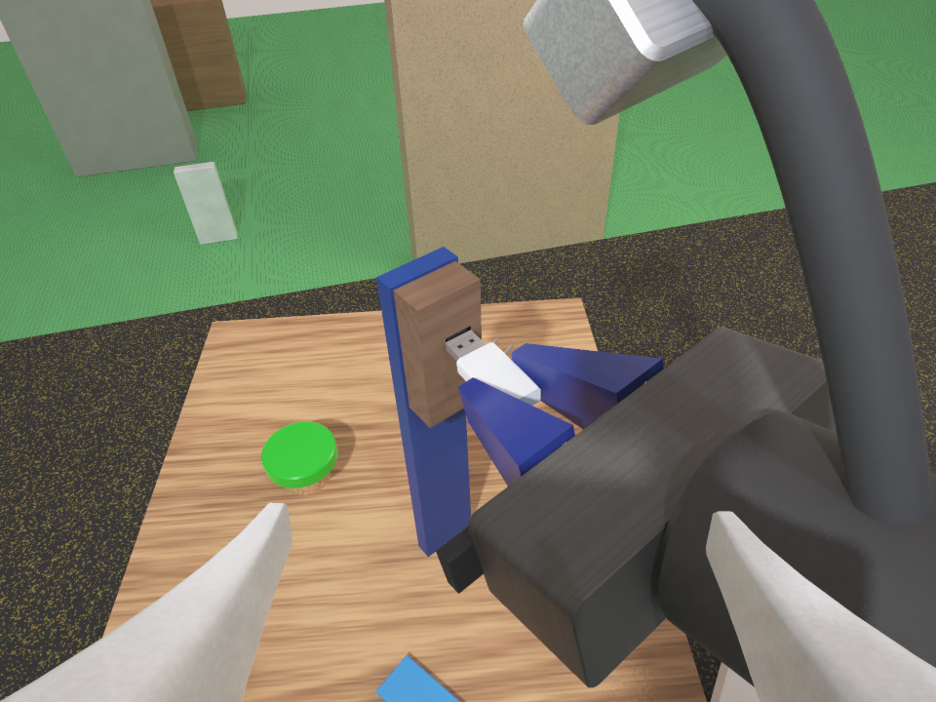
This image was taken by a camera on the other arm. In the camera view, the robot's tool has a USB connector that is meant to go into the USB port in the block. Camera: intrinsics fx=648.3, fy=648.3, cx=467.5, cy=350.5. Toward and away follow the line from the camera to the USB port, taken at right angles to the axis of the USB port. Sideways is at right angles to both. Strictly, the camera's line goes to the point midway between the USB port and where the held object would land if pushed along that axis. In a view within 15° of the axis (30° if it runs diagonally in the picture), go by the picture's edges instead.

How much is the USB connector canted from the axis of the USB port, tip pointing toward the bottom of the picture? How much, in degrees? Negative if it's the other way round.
-4
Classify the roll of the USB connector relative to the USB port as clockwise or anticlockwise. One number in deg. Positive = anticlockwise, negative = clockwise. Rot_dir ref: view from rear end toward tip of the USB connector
3
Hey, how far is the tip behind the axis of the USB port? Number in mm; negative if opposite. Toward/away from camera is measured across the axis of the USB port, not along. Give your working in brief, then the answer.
Tip at (458, 339), USB port at (458, 336)
Gap along the axis ≈ 3.1 mm
Pushed straight in, it lands at (453, 335)
Its miss has a component of 4.3 px toward the viewer
Scale that way ≈ 1.55 px/mm
Offset = 4.3 / 1.55 = 2.8 mm
Answer: -2.8
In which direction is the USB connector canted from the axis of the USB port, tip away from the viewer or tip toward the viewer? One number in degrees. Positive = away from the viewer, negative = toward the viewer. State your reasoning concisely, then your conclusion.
If it were straight, the USB connector would be seen about 52° from end-on
It's seen about 50° from end-on
Its rear end leans 52 - 50 = 2° toward the viewer, so its tip points away from the viewer
Answer: 2
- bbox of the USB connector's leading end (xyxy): [444, 329, 471, 350]
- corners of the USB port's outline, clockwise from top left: (445, 339), (470, 325), (470, 334), (446, 348)
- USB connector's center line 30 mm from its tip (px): (502, 384)
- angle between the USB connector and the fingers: 15°
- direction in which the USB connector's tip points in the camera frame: [-0.54, -0.56, 0.63]
